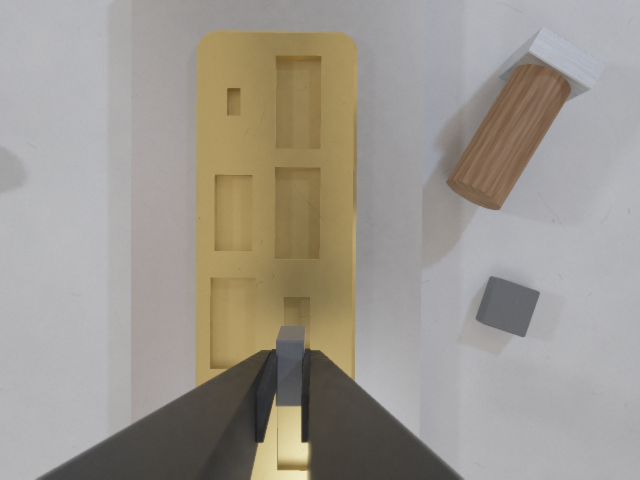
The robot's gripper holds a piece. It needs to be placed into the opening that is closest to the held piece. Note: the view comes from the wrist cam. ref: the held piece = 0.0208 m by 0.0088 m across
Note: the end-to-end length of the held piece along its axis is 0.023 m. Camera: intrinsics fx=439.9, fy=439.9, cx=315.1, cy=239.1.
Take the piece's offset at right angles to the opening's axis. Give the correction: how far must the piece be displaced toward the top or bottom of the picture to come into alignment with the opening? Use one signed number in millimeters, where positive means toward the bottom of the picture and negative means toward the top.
-4.3 mm
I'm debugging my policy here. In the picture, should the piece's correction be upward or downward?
Upward
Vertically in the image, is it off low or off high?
Low
